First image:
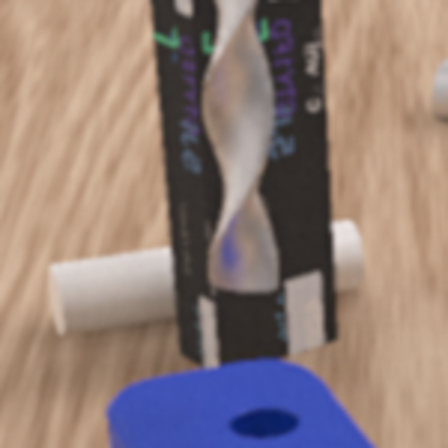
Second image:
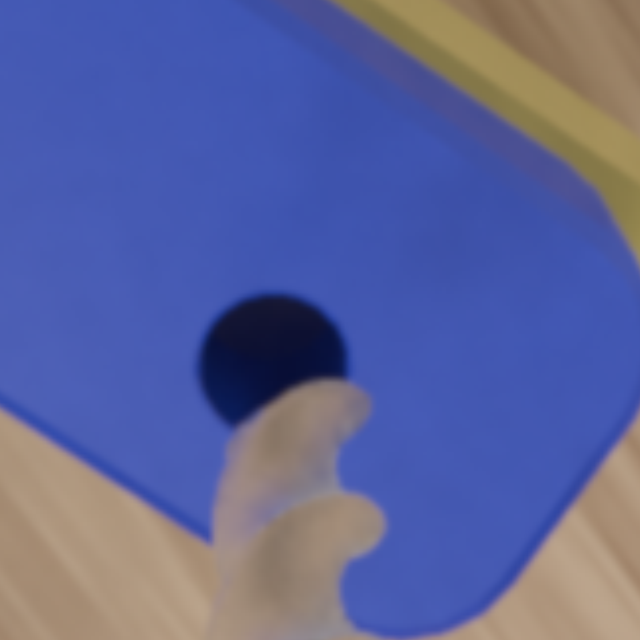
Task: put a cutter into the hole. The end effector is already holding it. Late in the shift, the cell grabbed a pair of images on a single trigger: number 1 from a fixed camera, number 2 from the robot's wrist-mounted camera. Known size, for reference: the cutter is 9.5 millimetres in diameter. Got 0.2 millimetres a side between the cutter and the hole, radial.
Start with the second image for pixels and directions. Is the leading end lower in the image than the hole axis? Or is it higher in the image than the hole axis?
Higher
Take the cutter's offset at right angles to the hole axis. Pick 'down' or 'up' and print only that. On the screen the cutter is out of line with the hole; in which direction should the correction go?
down
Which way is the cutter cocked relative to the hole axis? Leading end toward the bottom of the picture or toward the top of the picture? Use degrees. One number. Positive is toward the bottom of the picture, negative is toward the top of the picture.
-1
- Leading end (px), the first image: (243, 284)
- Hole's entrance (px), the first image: (264, 422)
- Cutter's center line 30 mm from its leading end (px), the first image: (237, 74)
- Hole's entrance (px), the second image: (273, 368)
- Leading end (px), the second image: (299, 428)
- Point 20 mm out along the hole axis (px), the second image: (279, 441)
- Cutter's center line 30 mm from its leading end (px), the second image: (299, 577)
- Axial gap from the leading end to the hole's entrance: 0.0212 m
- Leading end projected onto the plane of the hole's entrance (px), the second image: (291, 352)
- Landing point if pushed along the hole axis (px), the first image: (253, 423)
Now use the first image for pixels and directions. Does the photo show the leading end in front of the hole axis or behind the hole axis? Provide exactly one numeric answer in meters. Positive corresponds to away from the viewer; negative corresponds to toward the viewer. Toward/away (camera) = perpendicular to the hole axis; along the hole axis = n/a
-0.0001
